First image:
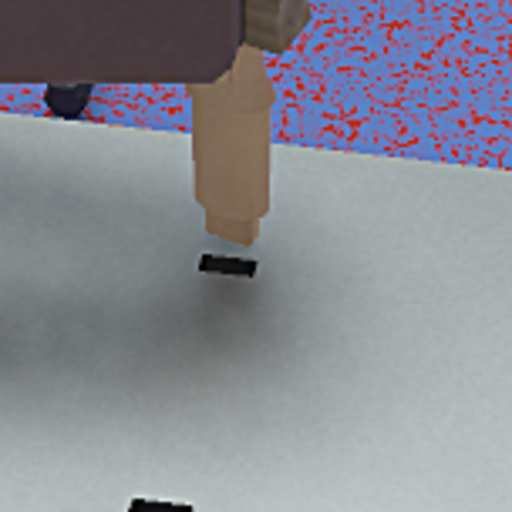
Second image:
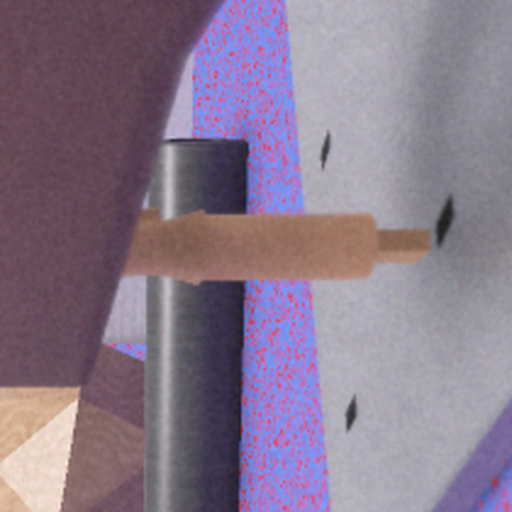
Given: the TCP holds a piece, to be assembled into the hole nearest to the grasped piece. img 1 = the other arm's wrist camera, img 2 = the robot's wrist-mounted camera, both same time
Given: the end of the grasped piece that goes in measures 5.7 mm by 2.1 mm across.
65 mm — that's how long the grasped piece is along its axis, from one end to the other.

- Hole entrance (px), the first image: (227, 265)
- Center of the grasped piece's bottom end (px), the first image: (232, 234)
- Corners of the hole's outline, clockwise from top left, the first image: (202, 253), (258, 260), (253, 277), (197, 270)
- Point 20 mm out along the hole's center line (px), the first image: (226, 129)
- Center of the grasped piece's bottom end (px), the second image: (422, 246)
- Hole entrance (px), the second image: (444, 221)
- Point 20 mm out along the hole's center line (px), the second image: (234, 222)
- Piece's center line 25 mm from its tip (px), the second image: (158, 248)
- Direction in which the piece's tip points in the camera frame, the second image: [1.00, -0.01, -0.02]
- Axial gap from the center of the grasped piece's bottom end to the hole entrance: 2.4 mm
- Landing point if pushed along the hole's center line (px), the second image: (447, 246)
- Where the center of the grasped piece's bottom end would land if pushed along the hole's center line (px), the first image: (232, 250)
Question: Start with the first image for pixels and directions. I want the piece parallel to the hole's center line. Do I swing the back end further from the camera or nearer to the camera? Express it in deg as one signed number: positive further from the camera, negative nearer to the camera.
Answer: 0
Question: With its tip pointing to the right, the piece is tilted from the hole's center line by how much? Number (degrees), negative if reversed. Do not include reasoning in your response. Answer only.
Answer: 0
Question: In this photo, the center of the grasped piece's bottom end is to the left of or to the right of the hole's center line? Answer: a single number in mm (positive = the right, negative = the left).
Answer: 0.5
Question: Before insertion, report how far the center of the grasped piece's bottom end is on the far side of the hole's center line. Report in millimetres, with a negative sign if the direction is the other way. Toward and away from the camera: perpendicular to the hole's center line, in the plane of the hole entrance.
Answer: 2.6
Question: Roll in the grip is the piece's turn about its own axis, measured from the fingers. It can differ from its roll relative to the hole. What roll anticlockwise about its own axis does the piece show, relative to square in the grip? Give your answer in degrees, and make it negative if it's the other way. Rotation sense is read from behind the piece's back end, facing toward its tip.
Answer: -17
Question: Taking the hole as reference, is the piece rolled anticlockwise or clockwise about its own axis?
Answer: Clockwise
